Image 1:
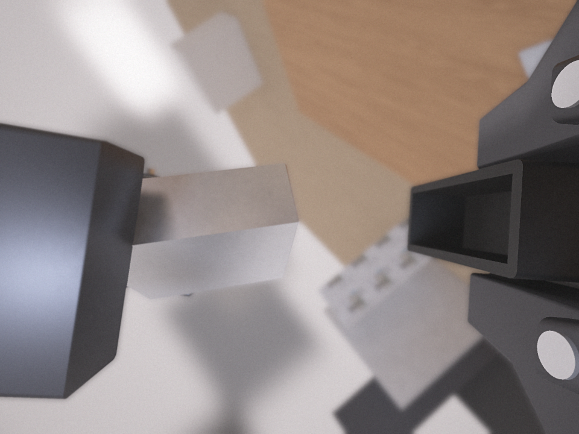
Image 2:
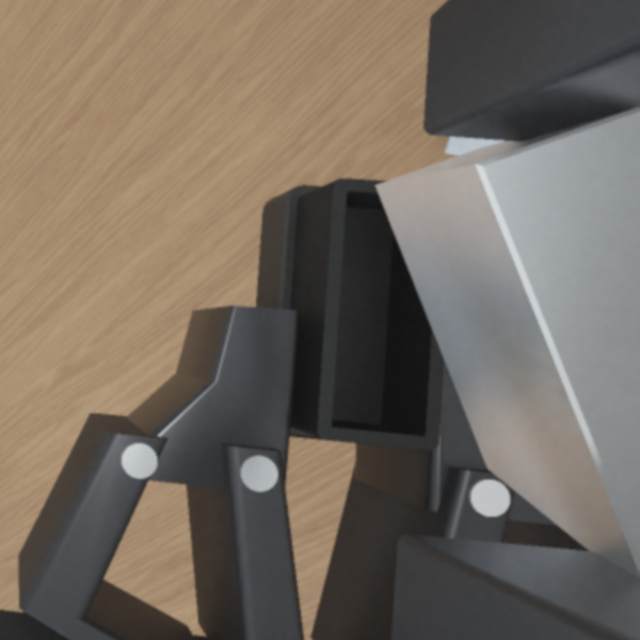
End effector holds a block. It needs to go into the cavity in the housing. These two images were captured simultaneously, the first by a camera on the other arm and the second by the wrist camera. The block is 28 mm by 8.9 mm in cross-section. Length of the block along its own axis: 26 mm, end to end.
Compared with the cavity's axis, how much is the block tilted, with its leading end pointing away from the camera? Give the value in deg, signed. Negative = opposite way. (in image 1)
8
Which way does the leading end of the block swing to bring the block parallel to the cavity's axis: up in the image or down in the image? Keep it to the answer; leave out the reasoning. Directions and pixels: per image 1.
Down
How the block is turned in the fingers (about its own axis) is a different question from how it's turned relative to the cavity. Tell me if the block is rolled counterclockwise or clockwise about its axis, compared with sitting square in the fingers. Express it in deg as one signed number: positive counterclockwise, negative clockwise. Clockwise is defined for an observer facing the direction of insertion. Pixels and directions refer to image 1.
24
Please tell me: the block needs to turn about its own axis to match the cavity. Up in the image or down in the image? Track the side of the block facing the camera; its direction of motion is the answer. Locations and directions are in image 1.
Down
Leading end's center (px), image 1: (285, 231)
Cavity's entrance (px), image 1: (446, 218)
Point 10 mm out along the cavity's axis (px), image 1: (388, 214)
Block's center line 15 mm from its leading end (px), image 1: (194, 244)
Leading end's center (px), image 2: (483, 309)
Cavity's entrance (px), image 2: (385, 312)
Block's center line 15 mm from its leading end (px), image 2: (560, 331)
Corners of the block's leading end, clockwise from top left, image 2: (374, 185), (481, 147), (599, 441), (486, 467)
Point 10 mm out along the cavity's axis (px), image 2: (428, 310)
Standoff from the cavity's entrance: 27.5 mm
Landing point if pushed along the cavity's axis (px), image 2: (351, 313)
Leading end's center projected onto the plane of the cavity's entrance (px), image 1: (446, 242)
